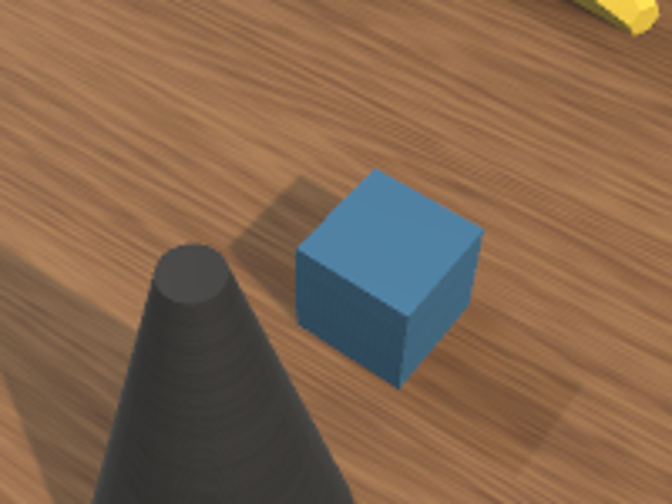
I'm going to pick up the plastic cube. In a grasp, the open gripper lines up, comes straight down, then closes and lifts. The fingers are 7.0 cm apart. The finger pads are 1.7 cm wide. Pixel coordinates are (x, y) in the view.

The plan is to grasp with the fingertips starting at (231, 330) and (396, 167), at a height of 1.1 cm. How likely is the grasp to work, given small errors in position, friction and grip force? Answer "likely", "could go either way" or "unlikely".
could go either way
